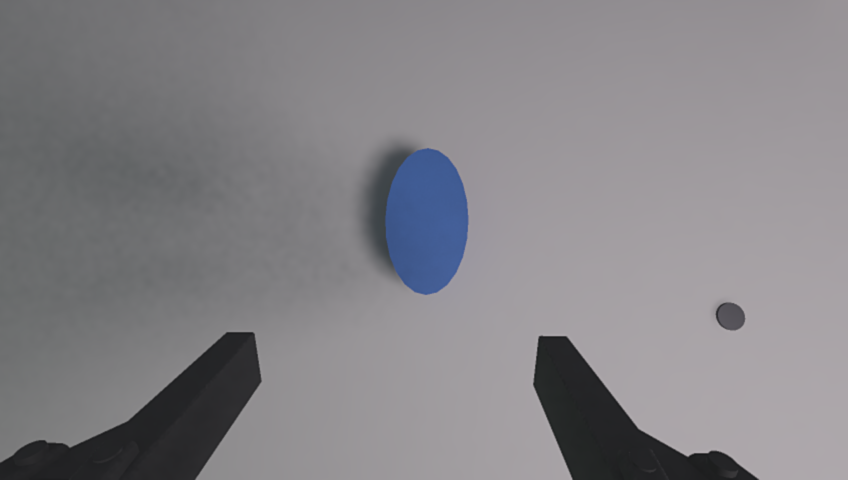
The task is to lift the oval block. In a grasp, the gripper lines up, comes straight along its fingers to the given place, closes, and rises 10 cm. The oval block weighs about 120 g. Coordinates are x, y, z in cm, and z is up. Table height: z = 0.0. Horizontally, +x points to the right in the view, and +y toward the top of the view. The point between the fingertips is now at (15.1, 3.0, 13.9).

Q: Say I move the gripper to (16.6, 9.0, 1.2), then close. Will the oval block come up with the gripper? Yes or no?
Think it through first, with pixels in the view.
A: Open fingertips: (368, 236) and (497, 237)
Their height above the table: 1.2 cm
Way in: clear.
The fingers overlap it by 2.7 cm from their tips.
Width at the pads: 5.4 cm
Once gripped, the pads press on it about 5° from head-on.
Weight: about 120 g
Center of mass: (426, 223)
The pads can hold that.
Answer: Yes

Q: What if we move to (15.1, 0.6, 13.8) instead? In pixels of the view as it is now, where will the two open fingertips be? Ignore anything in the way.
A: (256, 431) and (537, 435)

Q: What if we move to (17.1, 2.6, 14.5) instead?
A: (311, 375) and (603, 379)
